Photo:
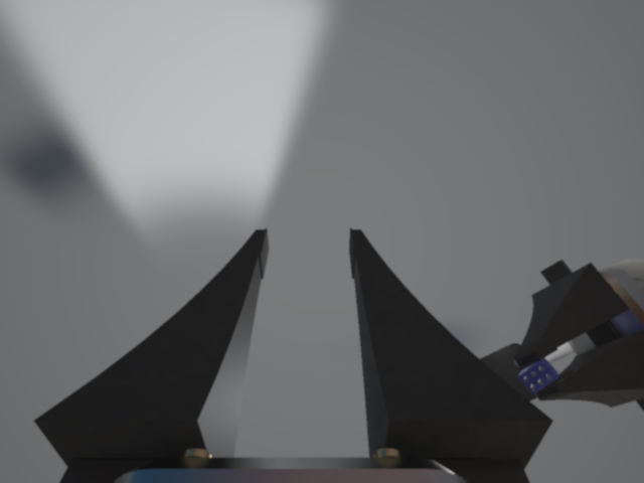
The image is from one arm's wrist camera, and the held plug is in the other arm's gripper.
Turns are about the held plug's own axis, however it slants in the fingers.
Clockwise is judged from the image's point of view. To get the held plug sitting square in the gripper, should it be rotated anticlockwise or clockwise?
clockwise

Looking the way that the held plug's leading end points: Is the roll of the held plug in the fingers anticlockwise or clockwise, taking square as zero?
clockwise

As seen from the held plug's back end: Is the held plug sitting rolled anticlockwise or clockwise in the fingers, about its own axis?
clockwise

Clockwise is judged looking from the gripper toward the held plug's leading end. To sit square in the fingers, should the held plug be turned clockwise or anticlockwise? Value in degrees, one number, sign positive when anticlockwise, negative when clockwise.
9
